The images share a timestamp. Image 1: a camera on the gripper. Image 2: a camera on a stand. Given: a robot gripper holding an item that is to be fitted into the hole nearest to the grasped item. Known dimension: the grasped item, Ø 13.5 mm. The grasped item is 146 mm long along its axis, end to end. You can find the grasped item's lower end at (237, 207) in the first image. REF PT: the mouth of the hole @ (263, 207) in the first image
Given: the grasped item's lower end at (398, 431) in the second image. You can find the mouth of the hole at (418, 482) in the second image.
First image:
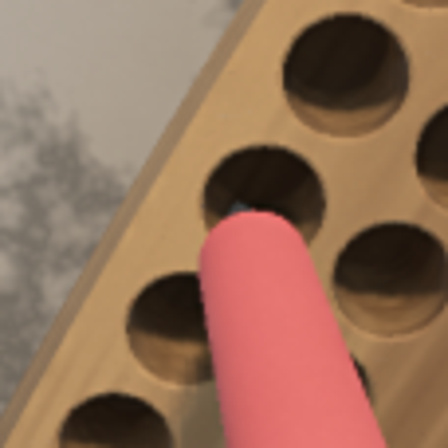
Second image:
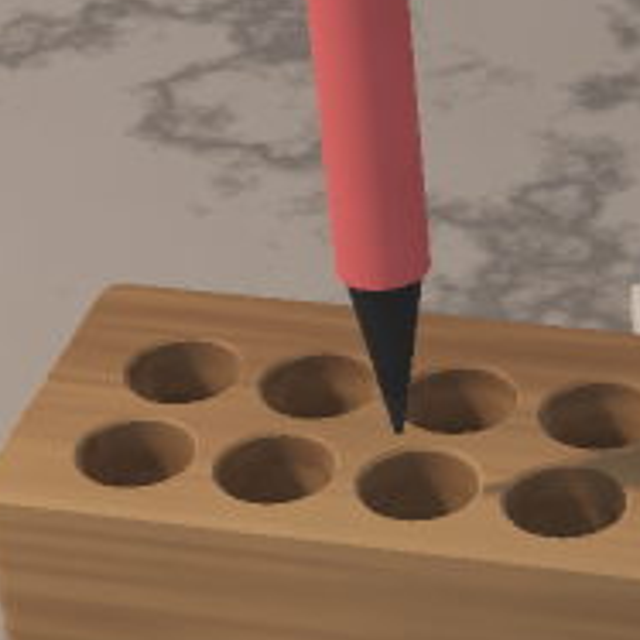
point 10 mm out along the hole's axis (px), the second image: (414, 426)
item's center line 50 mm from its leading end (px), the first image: (272, 331)

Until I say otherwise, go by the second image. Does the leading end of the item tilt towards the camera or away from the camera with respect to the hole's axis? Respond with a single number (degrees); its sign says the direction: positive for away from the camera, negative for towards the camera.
-5

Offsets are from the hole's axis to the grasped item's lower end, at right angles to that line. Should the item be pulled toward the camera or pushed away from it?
pushed

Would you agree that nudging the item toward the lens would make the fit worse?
Yes
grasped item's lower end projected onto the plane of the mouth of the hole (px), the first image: (238, 185)
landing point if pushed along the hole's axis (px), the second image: (404, 500)
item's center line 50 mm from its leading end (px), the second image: (367, 103)
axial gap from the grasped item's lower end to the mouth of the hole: 12.1 mm

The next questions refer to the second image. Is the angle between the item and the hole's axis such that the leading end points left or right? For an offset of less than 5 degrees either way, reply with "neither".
neither

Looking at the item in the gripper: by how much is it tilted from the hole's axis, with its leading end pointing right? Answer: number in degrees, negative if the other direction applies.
1
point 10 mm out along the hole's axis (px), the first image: (264, 226)

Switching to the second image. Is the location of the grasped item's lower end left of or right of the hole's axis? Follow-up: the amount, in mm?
left, 2.4 mm

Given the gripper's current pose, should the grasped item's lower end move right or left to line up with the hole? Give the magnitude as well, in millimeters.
right, 2.4 mm

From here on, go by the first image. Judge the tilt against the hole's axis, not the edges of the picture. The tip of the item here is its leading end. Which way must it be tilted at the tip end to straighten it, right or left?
right
